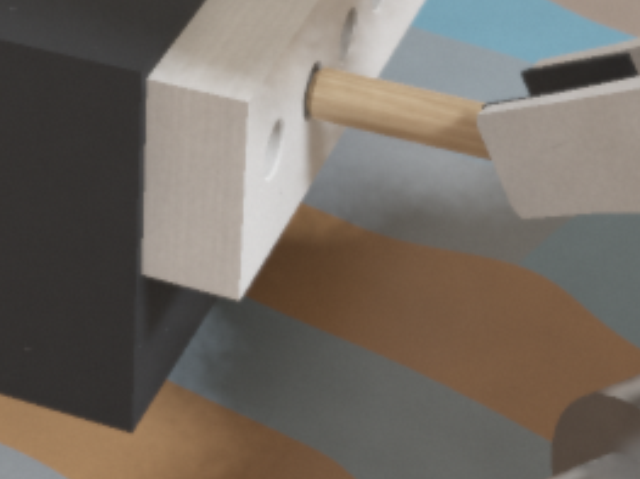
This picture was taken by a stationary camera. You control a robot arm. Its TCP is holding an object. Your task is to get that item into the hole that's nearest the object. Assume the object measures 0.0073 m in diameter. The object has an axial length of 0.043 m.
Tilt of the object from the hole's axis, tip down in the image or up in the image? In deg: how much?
0°

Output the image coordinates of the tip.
(313, 91)

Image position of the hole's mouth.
(312, 90)

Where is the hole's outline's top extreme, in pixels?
(318, 63)

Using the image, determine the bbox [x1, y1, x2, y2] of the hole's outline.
[303, 63, 321, 118]

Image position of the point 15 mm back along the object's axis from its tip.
(421, 116)

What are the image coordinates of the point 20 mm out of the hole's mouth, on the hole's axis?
(457, 124)

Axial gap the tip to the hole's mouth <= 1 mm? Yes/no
yes

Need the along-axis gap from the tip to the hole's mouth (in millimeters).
0.2

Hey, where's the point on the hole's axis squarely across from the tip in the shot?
(313, 91)

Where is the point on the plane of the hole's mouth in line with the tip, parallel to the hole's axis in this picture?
(312, 91)
